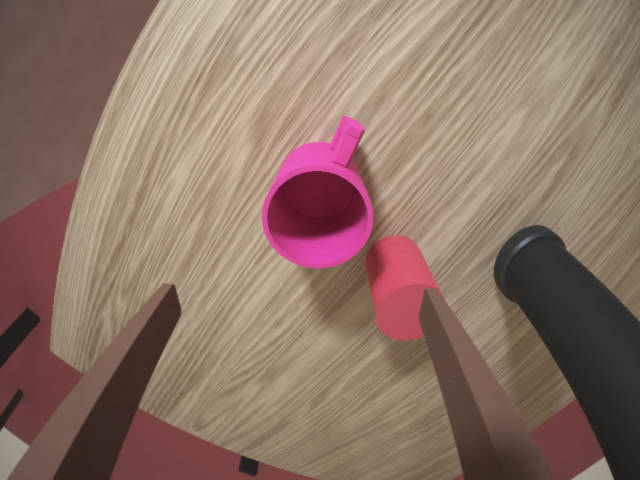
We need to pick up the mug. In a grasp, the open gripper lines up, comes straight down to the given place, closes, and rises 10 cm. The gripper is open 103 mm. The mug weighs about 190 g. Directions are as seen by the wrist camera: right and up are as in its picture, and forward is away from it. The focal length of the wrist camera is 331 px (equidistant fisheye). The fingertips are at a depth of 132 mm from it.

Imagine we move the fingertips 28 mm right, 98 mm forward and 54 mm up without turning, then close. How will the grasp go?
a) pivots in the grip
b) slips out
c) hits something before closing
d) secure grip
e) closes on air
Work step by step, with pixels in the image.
Open fingertips: (273, 198) and (417, 200)
Their height above the table: 58 mm
Way in: a finger hits the mug at (266, 202).
Answer: c

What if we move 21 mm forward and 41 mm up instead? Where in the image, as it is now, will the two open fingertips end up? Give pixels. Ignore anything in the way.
(195, 206) and (408, 208)

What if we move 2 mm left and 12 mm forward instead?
(185, 293) and (409, 298)
